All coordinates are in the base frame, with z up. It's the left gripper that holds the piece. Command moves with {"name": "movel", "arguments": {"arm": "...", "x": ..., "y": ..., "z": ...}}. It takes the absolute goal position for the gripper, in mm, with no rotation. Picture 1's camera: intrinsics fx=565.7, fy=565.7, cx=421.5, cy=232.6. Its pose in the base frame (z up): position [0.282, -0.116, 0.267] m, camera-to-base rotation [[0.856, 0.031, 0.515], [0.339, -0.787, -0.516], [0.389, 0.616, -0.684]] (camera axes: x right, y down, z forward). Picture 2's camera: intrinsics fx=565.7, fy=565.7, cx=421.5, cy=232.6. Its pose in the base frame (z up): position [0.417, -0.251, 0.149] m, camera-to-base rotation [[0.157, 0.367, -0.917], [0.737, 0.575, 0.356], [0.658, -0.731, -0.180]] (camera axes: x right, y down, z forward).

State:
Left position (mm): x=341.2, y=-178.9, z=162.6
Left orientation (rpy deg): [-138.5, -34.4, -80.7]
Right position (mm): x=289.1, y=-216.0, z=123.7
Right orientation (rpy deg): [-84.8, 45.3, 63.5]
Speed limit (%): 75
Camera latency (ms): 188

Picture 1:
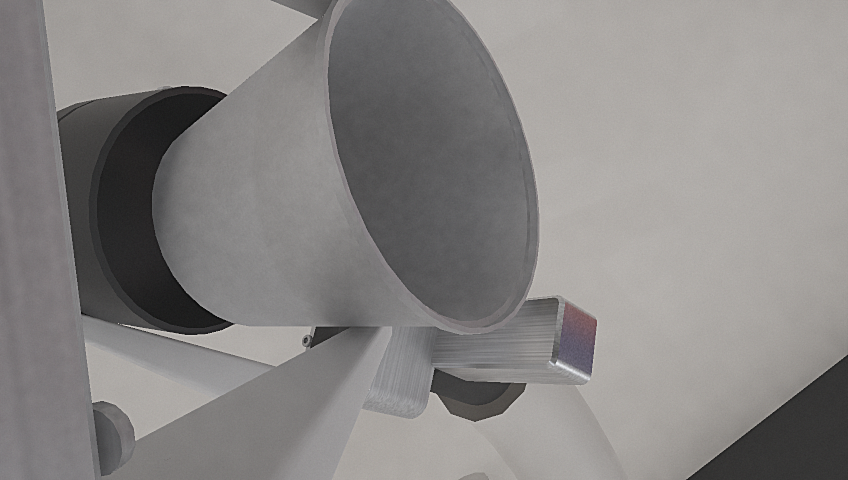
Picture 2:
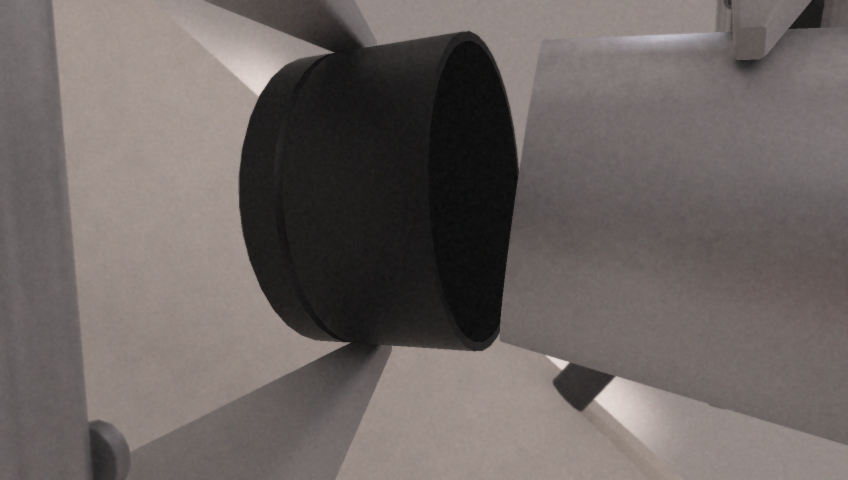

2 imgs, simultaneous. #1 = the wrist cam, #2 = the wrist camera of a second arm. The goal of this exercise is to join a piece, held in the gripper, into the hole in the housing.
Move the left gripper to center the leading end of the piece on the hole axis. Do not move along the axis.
{"name": "movel", "arguments": {"arm": "left", "x": 335.9, "y": -175.6, "z": 163.9}}
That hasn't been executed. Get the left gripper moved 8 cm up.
{"name": "movel", "arguments": {"arm": "left", "x": 341.2, "y": -178.9, "z": 242.6}}
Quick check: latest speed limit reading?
75%
